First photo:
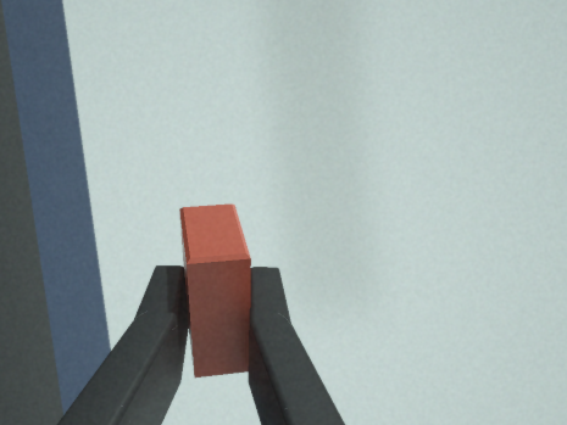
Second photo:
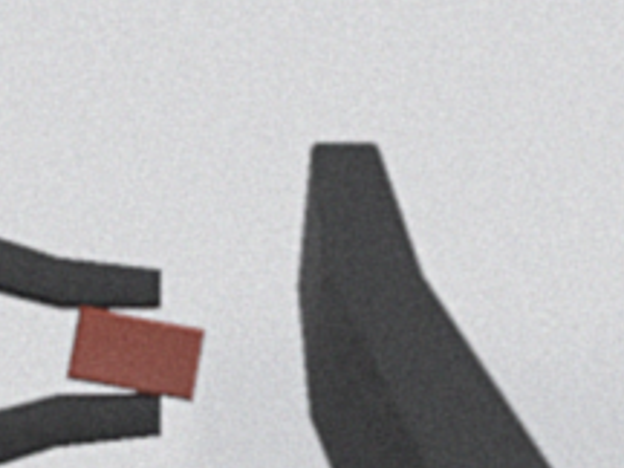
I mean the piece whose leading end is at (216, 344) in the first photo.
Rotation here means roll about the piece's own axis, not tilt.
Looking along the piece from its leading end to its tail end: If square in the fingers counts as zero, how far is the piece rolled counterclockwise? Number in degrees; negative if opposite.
-10
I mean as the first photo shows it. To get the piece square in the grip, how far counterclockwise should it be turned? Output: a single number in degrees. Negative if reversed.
-10
